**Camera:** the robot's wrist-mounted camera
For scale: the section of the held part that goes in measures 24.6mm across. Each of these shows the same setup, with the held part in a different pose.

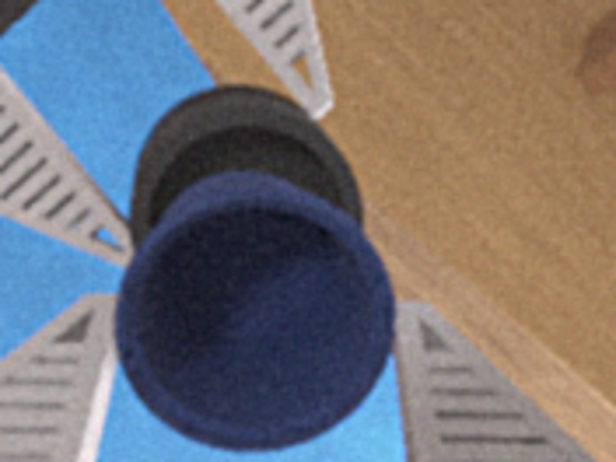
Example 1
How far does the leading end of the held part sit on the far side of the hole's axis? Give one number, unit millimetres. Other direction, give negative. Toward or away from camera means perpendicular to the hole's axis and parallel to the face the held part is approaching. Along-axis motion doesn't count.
-1
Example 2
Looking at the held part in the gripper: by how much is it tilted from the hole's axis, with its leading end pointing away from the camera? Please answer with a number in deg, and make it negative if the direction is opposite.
0
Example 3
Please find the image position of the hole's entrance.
[248, 224]
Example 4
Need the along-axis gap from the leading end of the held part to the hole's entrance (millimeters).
20 mm

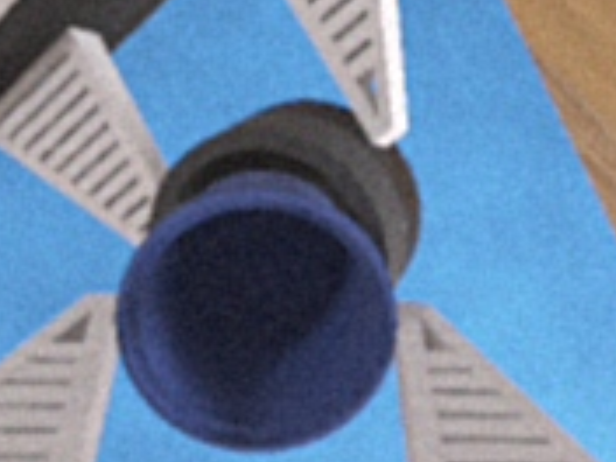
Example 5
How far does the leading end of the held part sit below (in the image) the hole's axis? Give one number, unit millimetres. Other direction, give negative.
-2
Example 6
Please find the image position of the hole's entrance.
[264, 254]
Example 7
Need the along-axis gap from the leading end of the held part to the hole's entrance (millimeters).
7 mm
